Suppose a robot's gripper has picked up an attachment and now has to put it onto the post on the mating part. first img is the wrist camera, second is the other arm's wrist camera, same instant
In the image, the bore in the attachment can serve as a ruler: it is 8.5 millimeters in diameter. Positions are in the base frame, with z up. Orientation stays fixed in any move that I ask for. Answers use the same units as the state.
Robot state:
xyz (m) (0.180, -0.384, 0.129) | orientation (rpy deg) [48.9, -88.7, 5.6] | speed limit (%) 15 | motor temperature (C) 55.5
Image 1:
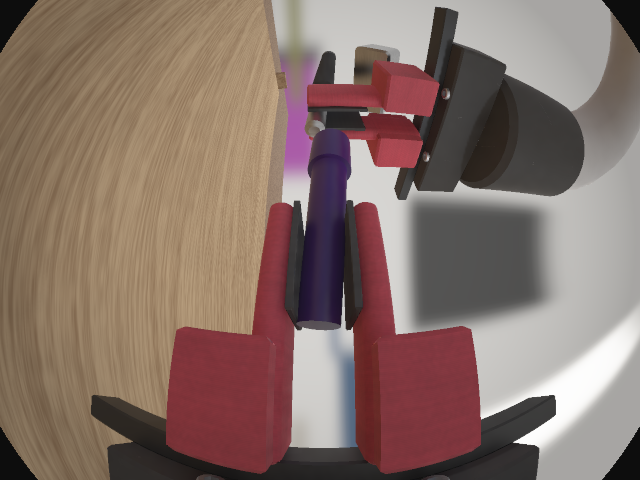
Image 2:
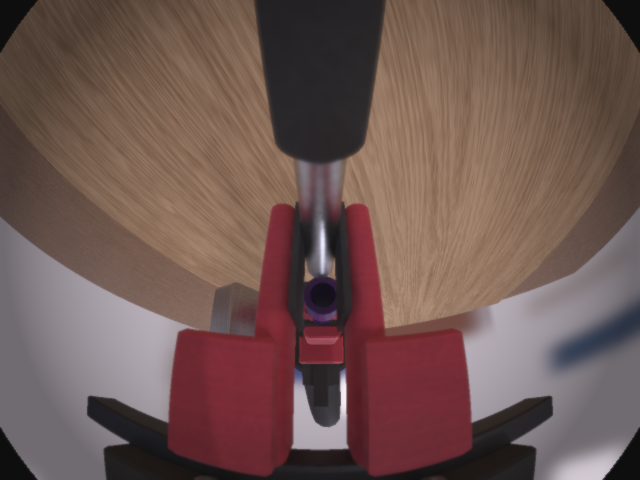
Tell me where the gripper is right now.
(0.180, -0.384, 0.129)
